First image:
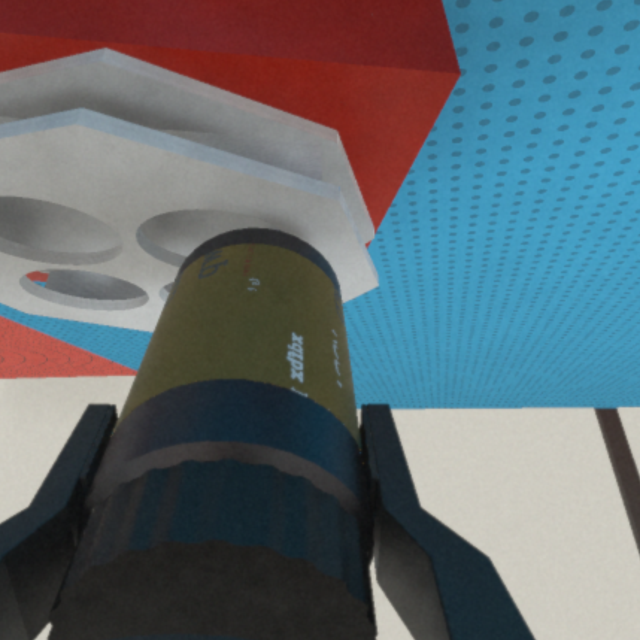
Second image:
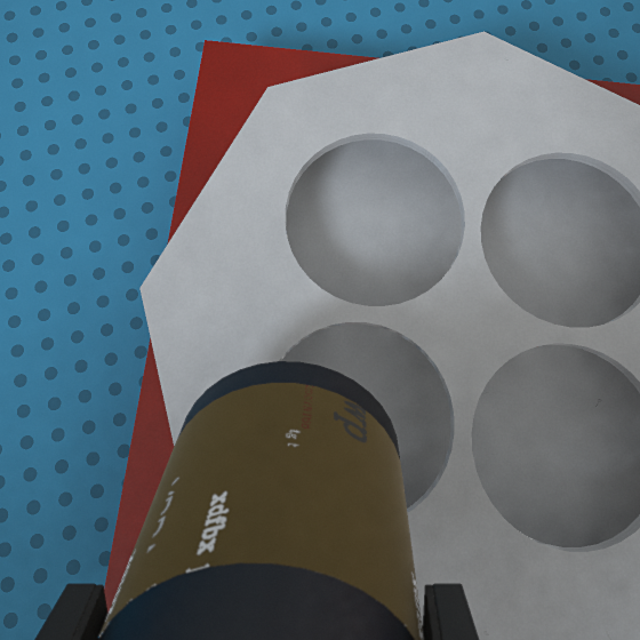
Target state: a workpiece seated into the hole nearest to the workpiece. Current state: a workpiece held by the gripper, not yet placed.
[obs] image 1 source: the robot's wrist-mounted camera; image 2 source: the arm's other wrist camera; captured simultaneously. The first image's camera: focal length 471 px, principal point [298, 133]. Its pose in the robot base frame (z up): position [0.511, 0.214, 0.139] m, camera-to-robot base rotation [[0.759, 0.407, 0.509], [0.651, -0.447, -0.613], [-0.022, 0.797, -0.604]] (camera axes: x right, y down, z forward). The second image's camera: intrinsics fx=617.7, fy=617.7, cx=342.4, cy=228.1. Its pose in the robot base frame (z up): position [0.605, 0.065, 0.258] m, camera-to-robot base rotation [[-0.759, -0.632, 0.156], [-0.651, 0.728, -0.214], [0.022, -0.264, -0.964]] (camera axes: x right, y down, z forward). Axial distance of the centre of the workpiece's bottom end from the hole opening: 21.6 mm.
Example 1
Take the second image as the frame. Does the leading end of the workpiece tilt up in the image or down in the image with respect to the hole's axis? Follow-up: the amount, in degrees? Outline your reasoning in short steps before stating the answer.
Leading end at [289, 452]
30 mm back along its center line: [278, 545]
If it were straight, that would be at [281, 464]
The difference has a component of 85.4 px down in the image
At about 5.08 px/mm, that's 85.4 / 5.08 = 16.8 mm
Its rear end leans asin(16.8 / 30) = 34° that way, so its leading end points up in the image
=> Up, 34°
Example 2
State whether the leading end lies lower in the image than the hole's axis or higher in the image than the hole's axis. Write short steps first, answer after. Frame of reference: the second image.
Leading end at [289, 452], hole at [356, 420]
Gap along the axis ≈ 21.6 mm
Pushed straight in, it lands at [294, 446]
Its miss has a component of 25.5 px down in the image
Scale that way ≈ 3.56 px/mm
Offset = 25.5 / 3.56 = 7.2 mm
=> Lower
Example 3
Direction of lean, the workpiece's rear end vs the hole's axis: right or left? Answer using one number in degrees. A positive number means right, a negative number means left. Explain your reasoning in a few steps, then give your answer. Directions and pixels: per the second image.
Leading end at [289, 452]
30 mm back along its center line: [278, 545]
If it were straight, that would be at [281, 464]
The difference has a component of 2.5 px left
At about 4.7 px/mm, that's 2.5 / 4.7 = 0.5 mm
Its rear end leans asin(0.5 / 30) = 1° that way, so its leading end points right
=> -1
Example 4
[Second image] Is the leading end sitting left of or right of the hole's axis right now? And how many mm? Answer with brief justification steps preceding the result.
Leading end at [289, 452], hole at [356, 420]
Gap along the axis ≈ 21.6 mm
Pushed straight in, it lands at [294, 446]
Its miss has a component of 62.0 px left
Scale that way ≈ 3.39 px/mm
Offset = 62.0 / 3.39 = 18.3 mm
=> Left, 18.3 mm
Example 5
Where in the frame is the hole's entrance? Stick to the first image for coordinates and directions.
[215, 245]
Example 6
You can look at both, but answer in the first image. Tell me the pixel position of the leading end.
[257, 298]
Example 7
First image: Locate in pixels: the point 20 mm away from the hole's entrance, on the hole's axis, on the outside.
[207, 299]
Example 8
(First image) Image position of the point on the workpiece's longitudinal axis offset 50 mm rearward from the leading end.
[240, 434]
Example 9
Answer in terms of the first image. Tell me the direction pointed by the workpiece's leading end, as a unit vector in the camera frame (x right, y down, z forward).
[0.00, -0.32, 0.95]
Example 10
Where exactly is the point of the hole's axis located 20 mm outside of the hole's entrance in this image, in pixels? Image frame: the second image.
[359, 423]
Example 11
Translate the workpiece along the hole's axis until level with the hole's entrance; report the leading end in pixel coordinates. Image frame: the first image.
[262, 238]
